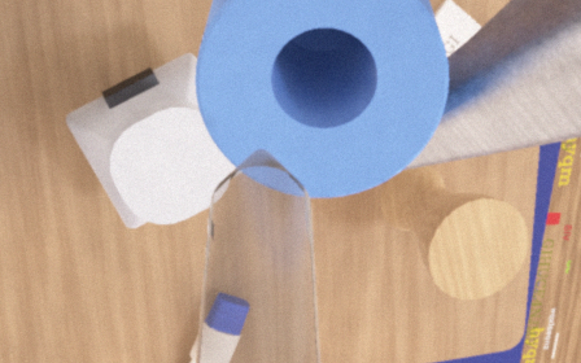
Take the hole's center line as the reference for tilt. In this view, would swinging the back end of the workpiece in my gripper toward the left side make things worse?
No
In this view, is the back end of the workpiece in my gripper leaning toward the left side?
No
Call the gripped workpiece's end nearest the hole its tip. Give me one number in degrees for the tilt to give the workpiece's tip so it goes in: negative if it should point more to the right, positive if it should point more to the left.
-2.1°
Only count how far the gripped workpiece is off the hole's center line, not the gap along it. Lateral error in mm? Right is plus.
-10.3 mm
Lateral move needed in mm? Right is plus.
10.3 mm
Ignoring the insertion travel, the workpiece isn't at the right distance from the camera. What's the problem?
It's too far from the camera.
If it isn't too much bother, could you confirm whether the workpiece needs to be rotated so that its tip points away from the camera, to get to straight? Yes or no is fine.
Yes
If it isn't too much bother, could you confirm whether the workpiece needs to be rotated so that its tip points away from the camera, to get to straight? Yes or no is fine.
Yes
